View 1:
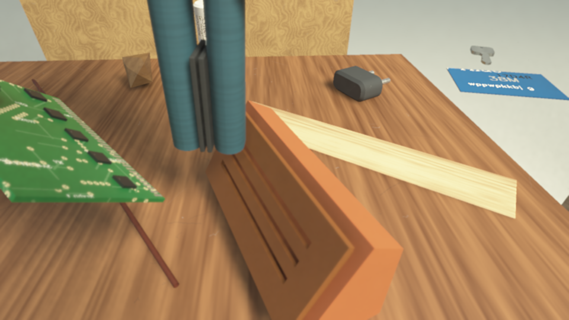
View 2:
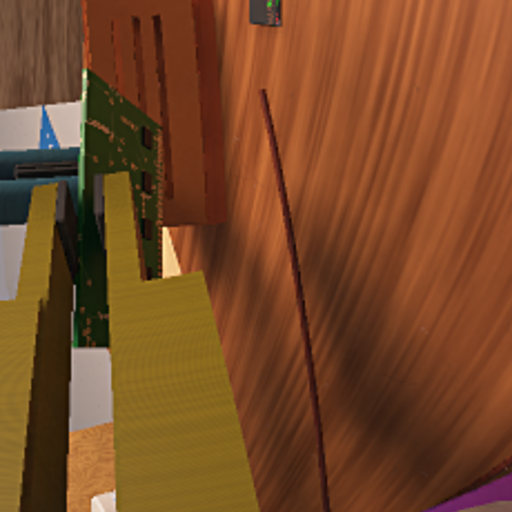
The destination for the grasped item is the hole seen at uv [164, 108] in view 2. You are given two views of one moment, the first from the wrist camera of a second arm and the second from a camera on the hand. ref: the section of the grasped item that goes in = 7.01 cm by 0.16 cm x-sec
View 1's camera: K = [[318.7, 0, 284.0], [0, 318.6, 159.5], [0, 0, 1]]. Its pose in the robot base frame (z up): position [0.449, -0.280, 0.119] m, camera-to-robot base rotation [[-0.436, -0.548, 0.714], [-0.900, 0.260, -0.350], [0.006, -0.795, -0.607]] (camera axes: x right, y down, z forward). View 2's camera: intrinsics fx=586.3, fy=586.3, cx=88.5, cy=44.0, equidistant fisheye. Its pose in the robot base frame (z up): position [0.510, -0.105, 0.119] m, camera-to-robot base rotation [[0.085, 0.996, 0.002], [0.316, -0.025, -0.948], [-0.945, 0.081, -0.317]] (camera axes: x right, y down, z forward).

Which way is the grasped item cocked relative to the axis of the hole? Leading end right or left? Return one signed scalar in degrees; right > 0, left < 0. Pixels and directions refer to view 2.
19

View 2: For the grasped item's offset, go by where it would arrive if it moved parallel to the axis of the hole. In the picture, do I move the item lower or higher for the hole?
Move it higher in the picture.

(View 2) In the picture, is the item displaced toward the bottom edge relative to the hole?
Yes

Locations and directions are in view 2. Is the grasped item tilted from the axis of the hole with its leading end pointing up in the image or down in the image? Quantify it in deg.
down, 27°

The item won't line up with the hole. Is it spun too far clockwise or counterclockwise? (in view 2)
It's spun 5° too far counterclockwise.

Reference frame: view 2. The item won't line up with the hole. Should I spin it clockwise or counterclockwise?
Spin it 5° clockwise.

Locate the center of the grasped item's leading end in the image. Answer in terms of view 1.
(106, 145)

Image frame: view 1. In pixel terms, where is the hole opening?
(247, 210)

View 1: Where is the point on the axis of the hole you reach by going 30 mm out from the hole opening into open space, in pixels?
(175, 202)

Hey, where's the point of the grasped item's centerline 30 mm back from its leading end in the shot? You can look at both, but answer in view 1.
(23, 128)

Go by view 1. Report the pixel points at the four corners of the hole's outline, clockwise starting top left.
(222, 159), (287, 278), (283, 284), (220, 164)

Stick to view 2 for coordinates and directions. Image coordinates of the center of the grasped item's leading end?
(160, 233)

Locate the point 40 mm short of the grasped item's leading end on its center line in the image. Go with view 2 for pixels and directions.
(97, 207)

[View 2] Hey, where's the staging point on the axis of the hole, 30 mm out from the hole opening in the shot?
(156, 120)

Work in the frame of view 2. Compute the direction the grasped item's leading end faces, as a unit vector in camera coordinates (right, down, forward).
[0.50, 0.43, 0.75]

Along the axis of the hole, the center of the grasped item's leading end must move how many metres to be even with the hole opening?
0.0505 m

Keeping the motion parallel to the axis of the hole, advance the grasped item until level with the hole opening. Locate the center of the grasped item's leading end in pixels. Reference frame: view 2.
(172, 190)

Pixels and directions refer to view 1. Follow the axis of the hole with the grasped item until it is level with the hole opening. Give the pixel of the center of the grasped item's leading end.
(222, 167)
